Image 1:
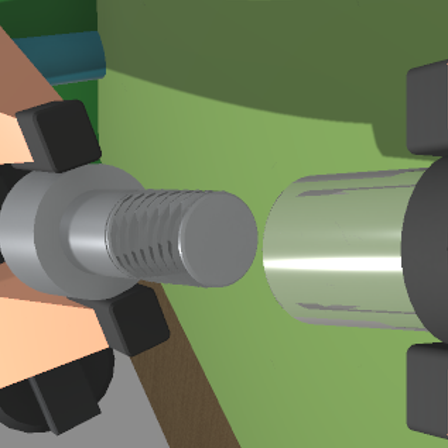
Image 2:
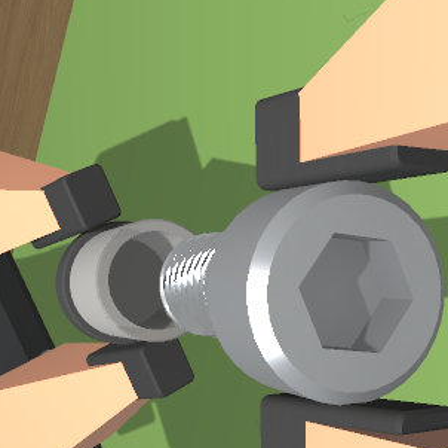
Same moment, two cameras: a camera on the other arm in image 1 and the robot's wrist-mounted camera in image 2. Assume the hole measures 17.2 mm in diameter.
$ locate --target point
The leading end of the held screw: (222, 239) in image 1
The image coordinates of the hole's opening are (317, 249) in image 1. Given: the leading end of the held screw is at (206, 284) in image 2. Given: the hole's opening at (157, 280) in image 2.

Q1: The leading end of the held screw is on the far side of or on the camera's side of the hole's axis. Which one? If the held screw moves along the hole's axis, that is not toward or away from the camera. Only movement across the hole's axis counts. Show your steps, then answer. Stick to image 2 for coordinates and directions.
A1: Image 2: tip at (206, 284), hole at (157, 280)
Image 1: tip at (222, 239), hole at (317, 249)
Let g be the gap along the axis, d the offset away from image 2's camera, and s the offset downward in image 2
s ≈ 1.1 mm
In image 2 it looks 7.4 mm out along the axis: 0.26 g + 0.97 d - 0.01 s = 7.4
In image 1 it looks 14.9 mm out along the axis: 0.71 g - 0.65 d + 0.25 s = 14.9
Solving: g = 22.2 mm, d = 1.7 mm
Answer: Far side
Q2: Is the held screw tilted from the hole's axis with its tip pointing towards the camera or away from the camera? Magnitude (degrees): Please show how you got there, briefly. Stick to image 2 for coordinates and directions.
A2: Tip at (206, 284)
30 mm back along its center line: (287, 289)
If it were straight, that would be at (279, 280)
The difference has a component of 8.0 px away from the camera
At about 7.36 px/mm, that's 8.0 / 7.36 = 1.1 mm
Its rear end leans asin(1.1 / 30) = 2° that way, so its tip points towards the camera
Answer: 2° towards
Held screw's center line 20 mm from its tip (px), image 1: (147, 235)
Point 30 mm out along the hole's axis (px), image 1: (183, 250)
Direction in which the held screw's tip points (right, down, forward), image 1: [0.80, 0.05, -0.60]
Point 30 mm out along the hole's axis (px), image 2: (210, 276)
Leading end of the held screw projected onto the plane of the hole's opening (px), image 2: (167, 285)
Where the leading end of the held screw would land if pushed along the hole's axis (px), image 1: (323, 238)
